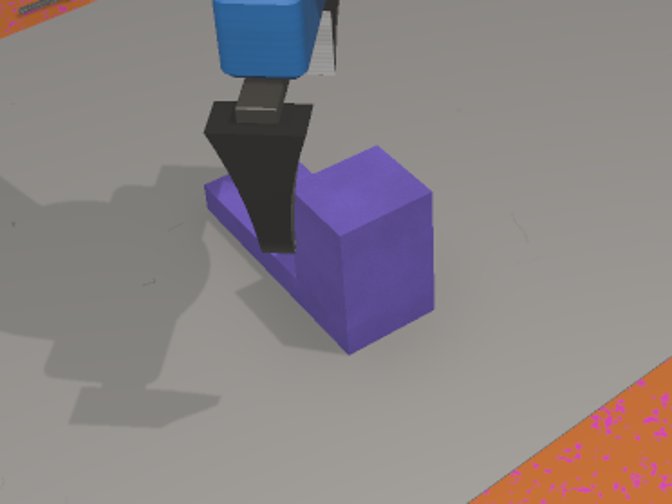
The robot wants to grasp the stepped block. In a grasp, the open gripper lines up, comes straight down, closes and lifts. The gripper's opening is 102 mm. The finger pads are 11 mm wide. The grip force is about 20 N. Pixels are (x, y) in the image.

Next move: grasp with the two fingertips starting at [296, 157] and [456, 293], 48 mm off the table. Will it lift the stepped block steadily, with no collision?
Yes.
